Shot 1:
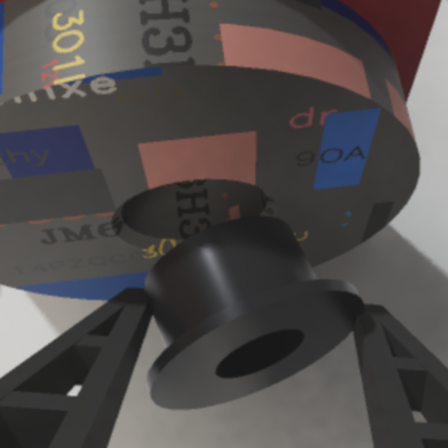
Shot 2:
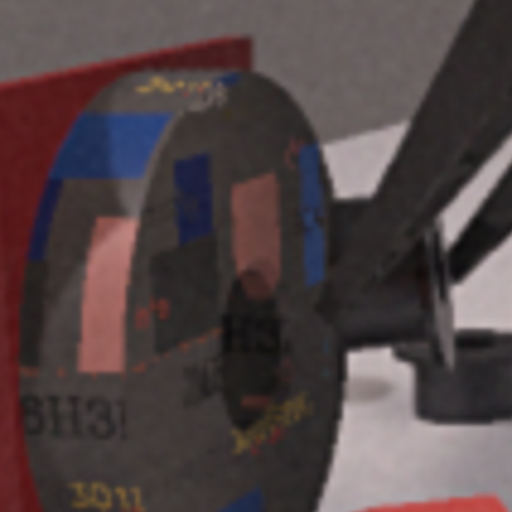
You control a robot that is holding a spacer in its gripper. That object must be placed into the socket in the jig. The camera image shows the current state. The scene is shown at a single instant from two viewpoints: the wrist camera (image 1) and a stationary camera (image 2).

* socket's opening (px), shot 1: (195, 219)
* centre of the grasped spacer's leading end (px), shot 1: (220, 264)
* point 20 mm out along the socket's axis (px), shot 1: (205, 317)
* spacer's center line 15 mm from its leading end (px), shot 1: (254, 341)
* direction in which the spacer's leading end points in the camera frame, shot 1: [-0.38, -0.78, 0.50]
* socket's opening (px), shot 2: (258, 349)
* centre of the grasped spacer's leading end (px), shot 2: (341, 275)
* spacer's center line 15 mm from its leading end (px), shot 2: (425, 266)
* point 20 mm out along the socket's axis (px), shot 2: (362, 354)
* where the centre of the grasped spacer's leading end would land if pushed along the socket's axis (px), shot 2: (262, 273)
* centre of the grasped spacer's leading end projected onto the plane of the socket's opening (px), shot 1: (210, 185)
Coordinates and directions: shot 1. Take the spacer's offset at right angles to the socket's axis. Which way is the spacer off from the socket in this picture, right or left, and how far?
Right, 3.5 mm
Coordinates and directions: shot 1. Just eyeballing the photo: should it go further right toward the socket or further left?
It should go further left.
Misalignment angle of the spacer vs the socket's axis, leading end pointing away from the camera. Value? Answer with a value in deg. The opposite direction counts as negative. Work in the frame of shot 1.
6
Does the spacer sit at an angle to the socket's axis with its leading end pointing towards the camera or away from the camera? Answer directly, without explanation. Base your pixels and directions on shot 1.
away
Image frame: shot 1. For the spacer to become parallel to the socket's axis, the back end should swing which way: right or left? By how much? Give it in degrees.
left, 15°
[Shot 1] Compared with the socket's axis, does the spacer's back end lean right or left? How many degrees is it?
right, 15°
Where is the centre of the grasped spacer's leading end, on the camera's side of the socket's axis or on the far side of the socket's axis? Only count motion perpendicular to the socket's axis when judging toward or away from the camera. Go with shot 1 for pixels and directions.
camera's side
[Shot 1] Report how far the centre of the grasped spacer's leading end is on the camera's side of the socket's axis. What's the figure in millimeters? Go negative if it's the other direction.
13.2
